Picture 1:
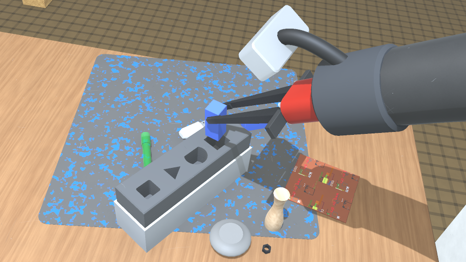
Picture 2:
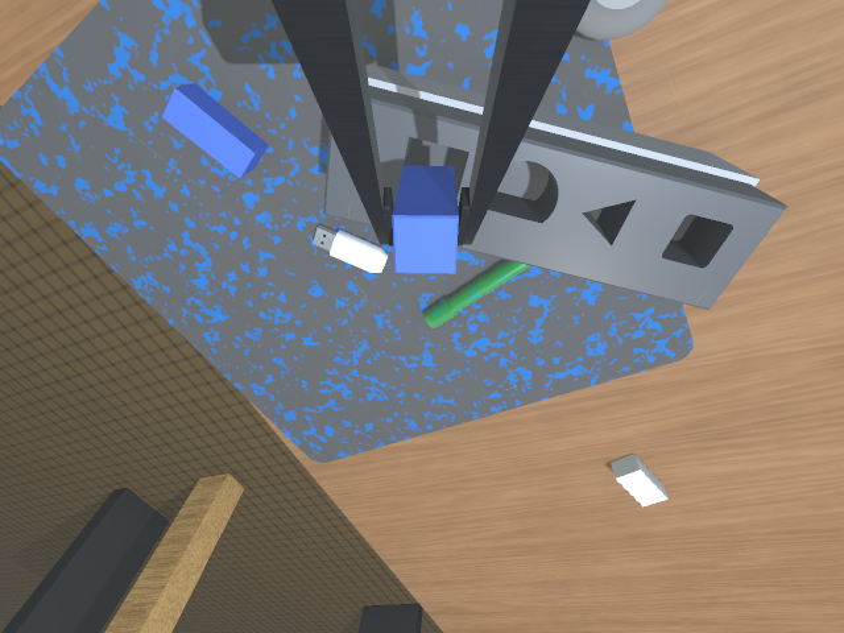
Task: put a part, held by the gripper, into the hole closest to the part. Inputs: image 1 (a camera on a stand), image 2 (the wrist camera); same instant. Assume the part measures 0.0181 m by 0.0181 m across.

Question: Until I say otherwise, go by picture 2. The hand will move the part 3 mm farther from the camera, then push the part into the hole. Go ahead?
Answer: Not yet. That move goes the wrong way. Swing the part's tail end 4.8 degrees left, pivoting on its leading end. Twist it 12.1 degrees clockwise, as seen from its tail end. Shift the part 3 mm closer to the camera. Then push it straight in.
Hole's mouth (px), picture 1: [217, 140]
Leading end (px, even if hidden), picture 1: [215, 133]
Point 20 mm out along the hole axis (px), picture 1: [218, 128]
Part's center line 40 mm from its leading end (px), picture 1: [215, 110]
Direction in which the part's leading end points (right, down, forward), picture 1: [-0.03, 0.65, 0.76]
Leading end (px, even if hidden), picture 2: [428, 190]
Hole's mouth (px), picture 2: [432, 175]
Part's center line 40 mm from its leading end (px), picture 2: [425, 237]
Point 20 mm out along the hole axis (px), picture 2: [426, 191]
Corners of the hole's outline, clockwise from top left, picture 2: [408, 136], [469, 152], [453, 210], [397, 196]
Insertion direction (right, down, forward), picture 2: [0.11, -0.57, 0.82]
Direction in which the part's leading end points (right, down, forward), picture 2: [0.03, -0.59, 0.81]
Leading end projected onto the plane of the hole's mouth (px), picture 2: [430, 182]
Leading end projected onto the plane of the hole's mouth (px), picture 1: [215, 138]
